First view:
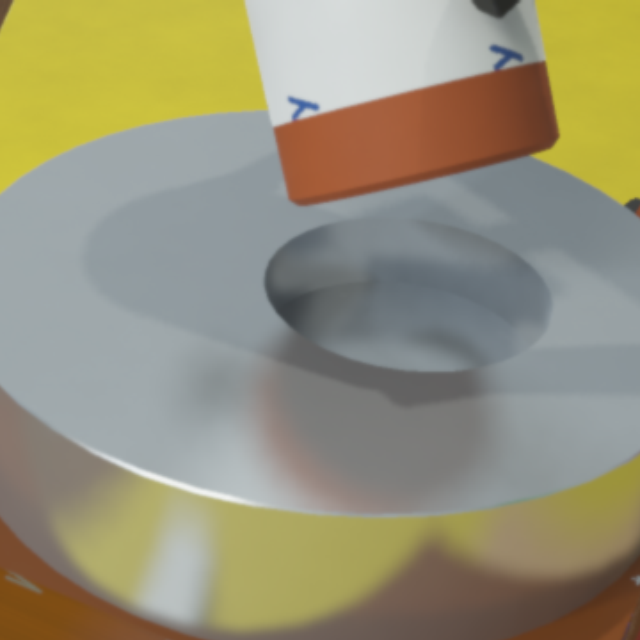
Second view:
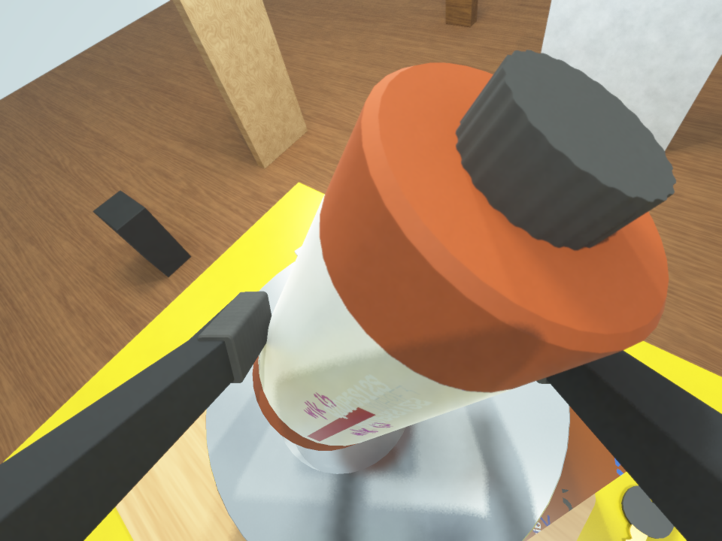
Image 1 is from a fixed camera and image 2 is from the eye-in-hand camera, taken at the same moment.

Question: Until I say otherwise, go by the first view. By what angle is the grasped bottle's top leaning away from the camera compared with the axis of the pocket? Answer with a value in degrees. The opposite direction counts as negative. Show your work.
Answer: If it were straight, the grasped bottle would be seen about 63° from end-on
It's seen about 88° from end-on
Its top leans 88 - 63 = 25° farther from the camera, so its leading end points closer to the camera
=> 25
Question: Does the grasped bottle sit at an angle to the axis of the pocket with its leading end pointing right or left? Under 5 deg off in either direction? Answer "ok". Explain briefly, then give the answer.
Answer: Leading end at (423, 177)
30 mm back along its center line: (397, 47)
If it were straight, that would be at (442, 54)
The difference has a component of 46.6 px left
At about 4.51 px/mm, that's 46.6 / 4.51 = 10.3 mm
Its top leans asin(10.3 / 30) = 20° that way, so its leading end points right
=> Right
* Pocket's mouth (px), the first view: (407, 288)
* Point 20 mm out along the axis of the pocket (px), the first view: (418, 216)
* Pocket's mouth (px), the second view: (342, 395)
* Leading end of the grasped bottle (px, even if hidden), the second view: (324, 373)
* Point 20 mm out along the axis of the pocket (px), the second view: (332, 383)
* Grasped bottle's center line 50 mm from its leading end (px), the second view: (366, 333)
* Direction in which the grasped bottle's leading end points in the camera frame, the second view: [-0.36, 0.49, 0.79]
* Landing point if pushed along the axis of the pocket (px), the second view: (340, 393)
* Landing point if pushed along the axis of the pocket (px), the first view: (406, 291)
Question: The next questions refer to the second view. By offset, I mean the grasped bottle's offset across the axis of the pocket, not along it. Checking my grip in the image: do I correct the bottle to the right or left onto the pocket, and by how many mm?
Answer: Right, 0.9 mm
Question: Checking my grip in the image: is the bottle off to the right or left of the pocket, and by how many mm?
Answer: Left, 0.9 mm
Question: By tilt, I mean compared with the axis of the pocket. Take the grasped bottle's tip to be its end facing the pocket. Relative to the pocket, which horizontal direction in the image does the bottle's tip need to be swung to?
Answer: Right
